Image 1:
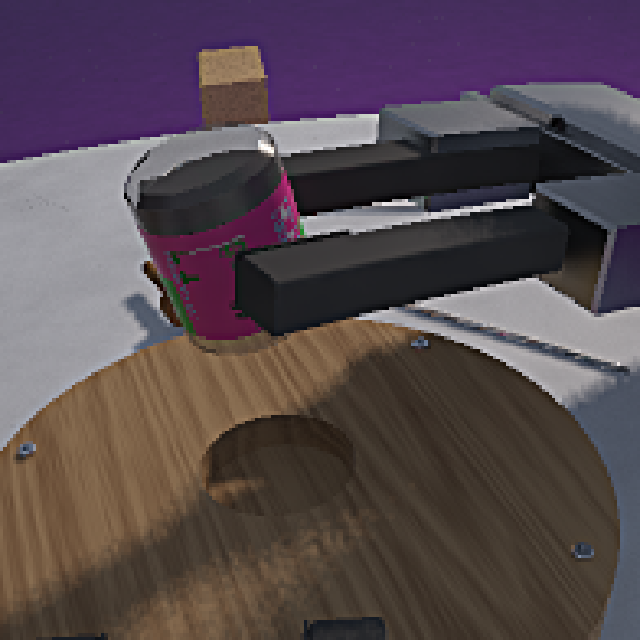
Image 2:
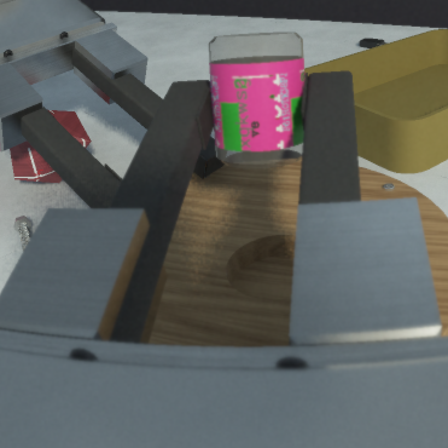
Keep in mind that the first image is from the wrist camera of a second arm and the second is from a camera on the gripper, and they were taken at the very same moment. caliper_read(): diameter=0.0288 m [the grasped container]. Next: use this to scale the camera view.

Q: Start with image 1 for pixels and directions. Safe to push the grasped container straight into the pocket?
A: Not yet. Tilt the grasped container's upper end 12° right and 5° to the far side, pivoting on its leading end. Then push it straight in.
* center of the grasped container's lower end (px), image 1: [255, 313]
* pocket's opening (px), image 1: [277, 462]
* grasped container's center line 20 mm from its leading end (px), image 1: [225, 235]
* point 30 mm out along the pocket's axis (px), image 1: [266, 354]
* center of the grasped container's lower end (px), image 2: [262, 158]
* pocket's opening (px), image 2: [277, 264]
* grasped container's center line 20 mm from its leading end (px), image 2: [258, 94]
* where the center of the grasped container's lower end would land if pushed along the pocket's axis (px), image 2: [277, 262]
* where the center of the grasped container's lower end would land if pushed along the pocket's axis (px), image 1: [272, 465]
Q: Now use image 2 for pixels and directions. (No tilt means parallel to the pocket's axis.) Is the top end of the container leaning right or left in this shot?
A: Right.
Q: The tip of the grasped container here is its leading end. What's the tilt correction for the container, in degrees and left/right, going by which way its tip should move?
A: 3° right
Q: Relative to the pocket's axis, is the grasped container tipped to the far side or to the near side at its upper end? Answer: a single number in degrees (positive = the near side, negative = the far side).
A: -13
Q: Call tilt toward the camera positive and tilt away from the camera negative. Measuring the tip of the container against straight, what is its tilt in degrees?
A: +13°
